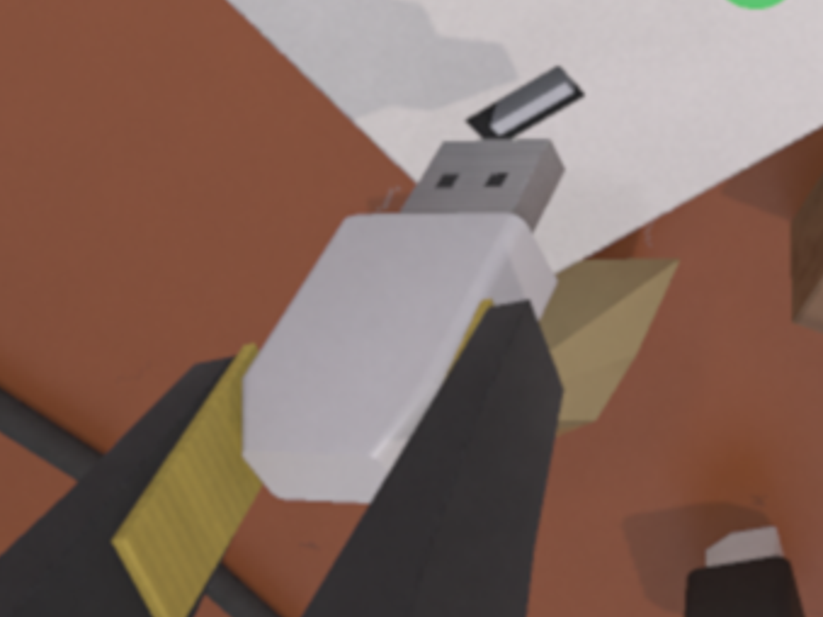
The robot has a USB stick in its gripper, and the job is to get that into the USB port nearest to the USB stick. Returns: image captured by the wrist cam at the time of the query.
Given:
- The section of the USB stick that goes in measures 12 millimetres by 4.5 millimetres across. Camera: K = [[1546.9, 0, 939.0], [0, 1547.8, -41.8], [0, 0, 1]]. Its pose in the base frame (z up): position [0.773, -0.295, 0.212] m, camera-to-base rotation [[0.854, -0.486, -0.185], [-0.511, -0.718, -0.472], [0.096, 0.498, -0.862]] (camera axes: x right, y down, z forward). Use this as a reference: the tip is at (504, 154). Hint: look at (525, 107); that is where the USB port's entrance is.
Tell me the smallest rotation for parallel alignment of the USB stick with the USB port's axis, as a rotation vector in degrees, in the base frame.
[1, 18, 0]
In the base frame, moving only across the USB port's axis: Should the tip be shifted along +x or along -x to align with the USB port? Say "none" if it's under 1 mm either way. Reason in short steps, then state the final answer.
Move right ≈ 0.9 mm, along [0.66, -0.75, 0.00]
Move to the far side ≈ 0.9 mm, along [-0.75, -0.66, 0.00]
x: 0.9 × 0.66 + 0.9 × -0.75 = -0.1 mm
Final answer: none
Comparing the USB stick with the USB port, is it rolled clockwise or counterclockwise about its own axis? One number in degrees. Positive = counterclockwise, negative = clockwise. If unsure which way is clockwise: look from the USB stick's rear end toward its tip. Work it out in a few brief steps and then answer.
Across its tip, its midline runs from (451, 155) to (559, 152)
Matched to the USB port, that would run from (461, 169) to (549, 138)
So it's rolled about 19° clockwise
Final answer: -19
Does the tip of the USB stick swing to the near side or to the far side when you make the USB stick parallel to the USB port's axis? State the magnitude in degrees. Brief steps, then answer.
Tip at (504, 154)
30 mm back along its center line: (360, 412)
If it were straight, that would be at (450, 378)
The difference has a component of 61.3 px to the far side
At about 8.87 px/mm, that's 61.3 / 8.87 = 6.9 mm
Its rear end leans asin(6.9 / 30) = 13° that way, so its tip points to the near side
Final answer: far side, 13°
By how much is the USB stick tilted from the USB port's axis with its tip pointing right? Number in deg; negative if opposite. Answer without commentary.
12
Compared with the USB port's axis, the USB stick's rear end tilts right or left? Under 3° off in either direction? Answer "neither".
left
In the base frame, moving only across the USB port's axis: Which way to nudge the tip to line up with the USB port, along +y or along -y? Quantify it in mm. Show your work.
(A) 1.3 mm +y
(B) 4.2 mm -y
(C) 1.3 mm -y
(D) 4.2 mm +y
Move right ≈ 0.9 mm, along [0.66, -0.75, 0.00]
Move to the far side ≈ 0.9 mm, along [-0.75, -0.66, 0.00]
y: 0.9 × -0.75 + 0.9 × -0.66 = -1.3 mm
Final answer: C
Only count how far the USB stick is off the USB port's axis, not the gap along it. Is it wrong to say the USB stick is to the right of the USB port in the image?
Yes
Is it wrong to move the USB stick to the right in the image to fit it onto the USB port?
No
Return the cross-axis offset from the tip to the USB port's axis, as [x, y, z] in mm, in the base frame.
[0.0, -1.3, 0.0]
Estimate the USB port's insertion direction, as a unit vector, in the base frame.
[0.00, 0.00, -1.00]
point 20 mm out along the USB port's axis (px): (496, 233)
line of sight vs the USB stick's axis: 53°
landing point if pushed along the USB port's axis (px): (517, 99)
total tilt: 18°
